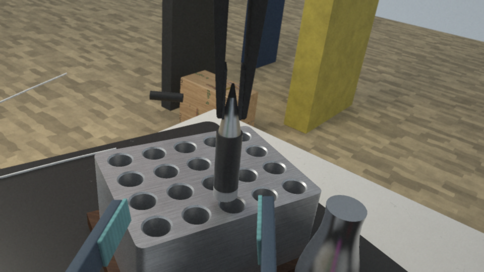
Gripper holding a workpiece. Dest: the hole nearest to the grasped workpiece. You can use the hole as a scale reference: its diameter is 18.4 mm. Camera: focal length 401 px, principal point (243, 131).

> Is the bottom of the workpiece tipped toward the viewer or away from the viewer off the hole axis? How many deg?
toward, 1°
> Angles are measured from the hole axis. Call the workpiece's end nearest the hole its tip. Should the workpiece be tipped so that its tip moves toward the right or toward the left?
Its tip should move toward the left.
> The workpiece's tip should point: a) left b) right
a
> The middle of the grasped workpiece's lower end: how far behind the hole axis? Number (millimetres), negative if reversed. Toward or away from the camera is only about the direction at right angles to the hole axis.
0.8
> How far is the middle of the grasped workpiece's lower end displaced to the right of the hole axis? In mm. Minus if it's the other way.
-5.8
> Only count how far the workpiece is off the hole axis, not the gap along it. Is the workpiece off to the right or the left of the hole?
It's off to the left.
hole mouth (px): (232, 204)
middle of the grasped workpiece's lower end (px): (225, 195)
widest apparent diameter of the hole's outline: 25 px
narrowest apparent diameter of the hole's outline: 16 px
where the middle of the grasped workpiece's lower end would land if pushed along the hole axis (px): (224, 202)
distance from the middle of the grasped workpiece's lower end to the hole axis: 5.9 mm
